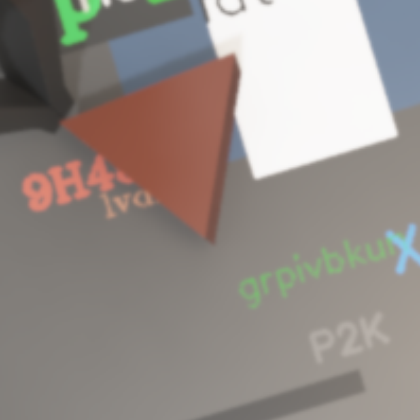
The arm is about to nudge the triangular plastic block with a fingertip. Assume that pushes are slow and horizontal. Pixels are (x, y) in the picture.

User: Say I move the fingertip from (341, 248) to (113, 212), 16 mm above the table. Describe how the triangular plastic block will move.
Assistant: It slides, and turns clockwise by about 65° (seen from above).
